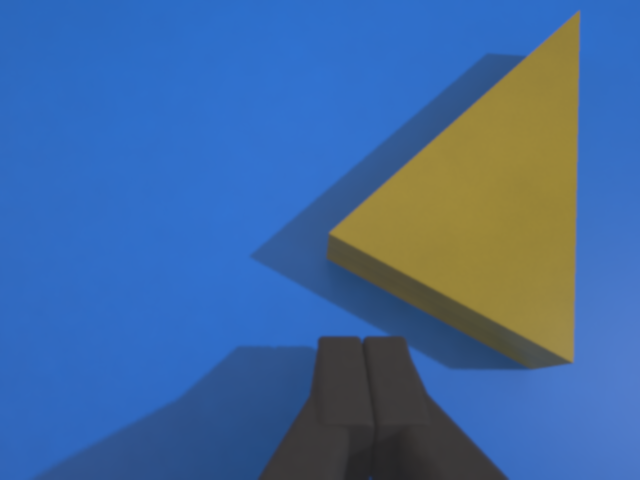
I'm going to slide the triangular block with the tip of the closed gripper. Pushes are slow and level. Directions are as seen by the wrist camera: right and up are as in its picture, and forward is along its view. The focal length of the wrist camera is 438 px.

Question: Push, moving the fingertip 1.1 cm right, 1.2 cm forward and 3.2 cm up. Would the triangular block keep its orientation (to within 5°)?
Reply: No

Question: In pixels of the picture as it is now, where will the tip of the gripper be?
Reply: (396, 236)

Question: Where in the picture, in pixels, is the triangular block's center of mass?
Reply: (484, 198)

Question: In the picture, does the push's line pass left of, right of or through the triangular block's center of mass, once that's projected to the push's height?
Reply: Left of it
